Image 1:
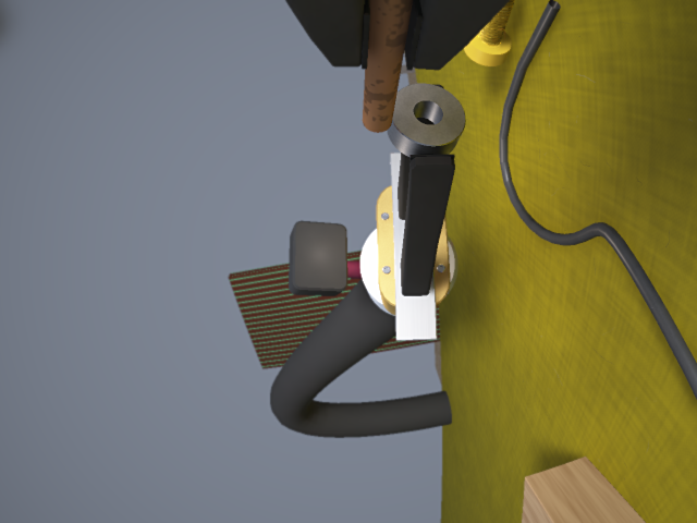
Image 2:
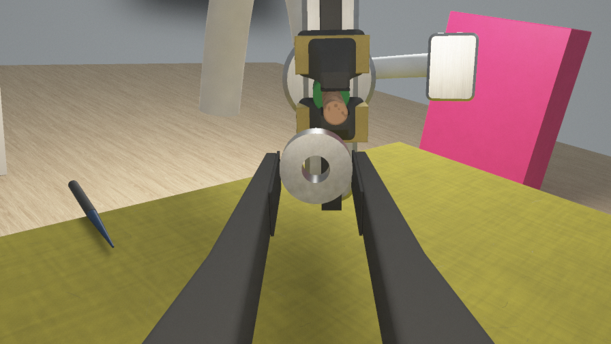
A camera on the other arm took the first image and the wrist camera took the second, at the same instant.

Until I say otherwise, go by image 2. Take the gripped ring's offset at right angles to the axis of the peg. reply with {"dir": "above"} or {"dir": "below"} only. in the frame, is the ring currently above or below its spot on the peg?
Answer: {"dir": "below"}
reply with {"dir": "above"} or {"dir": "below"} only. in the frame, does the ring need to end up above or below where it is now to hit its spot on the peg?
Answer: {"dir": "above"}
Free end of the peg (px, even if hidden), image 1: (377, 121)
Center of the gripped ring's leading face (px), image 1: (428, 112)
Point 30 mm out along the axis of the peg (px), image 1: (371, 171)
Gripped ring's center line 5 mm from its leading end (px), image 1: (425, 121)
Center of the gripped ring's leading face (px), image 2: (316, 162)
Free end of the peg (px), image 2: (335, 113)
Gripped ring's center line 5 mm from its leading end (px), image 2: (316, 166)
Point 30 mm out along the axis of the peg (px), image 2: (340, 130)
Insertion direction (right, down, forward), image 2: [0.02, -0.27, 0.96]
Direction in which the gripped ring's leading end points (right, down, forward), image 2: [0.03, -0.26, 0.96]
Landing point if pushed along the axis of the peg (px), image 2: (316, 159)
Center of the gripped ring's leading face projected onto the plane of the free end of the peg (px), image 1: (430, 104)
